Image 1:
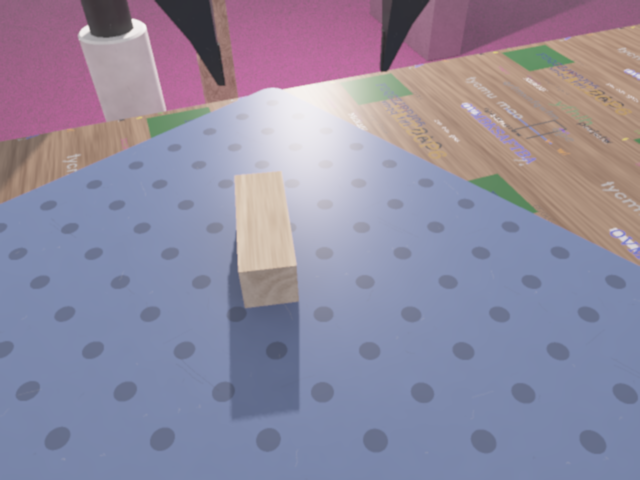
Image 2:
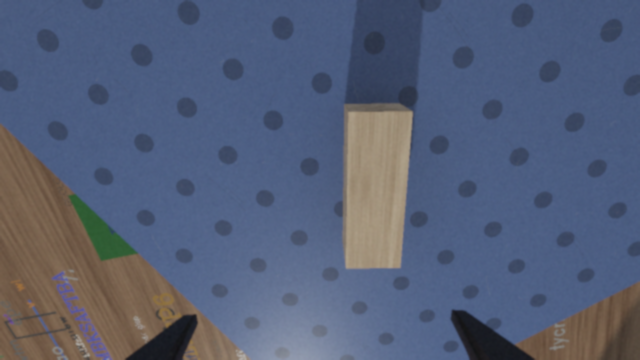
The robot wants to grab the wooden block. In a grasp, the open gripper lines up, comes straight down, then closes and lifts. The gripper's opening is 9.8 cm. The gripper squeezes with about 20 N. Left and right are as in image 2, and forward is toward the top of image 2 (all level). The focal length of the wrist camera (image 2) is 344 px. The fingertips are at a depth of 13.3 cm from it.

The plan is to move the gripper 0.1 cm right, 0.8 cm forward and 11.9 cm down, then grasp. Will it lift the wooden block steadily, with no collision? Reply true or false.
false
